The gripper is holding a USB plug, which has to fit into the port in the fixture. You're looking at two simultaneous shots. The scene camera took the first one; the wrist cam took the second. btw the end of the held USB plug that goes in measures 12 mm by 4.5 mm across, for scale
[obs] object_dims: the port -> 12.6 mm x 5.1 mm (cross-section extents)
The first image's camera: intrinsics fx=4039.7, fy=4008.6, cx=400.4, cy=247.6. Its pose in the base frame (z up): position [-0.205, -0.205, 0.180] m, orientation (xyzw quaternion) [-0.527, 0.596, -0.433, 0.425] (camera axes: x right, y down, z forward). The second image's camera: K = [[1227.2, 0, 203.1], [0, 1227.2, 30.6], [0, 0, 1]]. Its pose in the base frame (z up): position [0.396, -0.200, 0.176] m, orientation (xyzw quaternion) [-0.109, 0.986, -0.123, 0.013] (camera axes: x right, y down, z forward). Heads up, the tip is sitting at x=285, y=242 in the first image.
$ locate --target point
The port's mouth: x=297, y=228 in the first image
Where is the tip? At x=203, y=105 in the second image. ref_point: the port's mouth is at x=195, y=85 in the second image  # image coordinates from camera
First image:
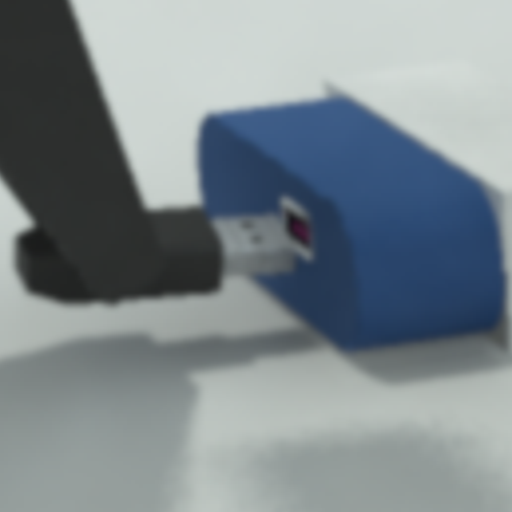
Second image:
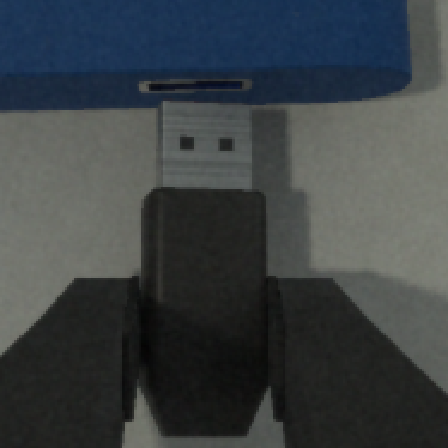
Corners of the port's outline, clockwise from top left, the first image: x=284, y=203, x=308, y=221, x=310, y=253, x=286, y=234
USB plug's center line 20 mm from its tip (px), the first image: x=161, y=252
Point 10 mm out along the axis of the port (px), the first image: x=236, y=236
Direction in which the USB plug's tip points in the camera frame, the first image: [0.95, -0.08, 0.29]
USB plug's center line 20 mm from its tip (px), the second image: x=203, y=256
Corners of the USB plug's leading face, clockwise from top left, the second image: x=162, y=99, x=251, y=103, x=243, y=111, x=156, y=106
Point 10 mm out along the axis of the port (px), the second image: x=197, y=160
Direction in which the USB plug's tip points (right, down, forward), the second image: [0.00, -0.96, 0.29]
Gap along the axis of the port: 2.3 mm
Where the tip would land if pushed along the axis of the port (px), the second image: x=203, y=88
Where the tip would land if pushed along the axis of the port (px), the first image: x=299, y=241

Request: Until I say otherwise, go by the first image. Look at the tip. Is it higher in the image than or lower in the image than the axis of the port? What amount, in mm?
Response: 2.1 mm lower

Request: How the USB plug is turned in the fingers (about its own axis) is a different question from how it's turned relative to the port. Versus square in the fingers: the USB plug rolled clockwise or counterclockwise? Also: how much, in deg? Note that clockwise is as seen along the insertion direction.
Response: 11° clockwise

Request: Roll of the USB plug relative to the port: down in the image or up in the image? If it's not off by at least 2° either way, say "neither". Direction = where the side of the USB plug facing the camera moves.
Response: Down

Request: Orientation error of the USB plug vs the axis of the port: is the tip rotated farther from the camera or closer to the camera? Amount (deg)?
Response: 1° closer

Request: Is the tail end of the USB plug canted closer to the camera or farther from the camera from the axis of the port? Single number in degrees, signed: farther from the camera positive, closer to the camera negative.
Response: 1

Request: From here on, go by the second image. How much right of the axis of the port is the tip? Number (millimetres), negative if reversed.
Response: 1.0

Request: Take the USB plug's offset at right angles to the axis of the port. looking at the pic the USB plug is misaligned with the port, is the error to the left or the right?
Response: to the right
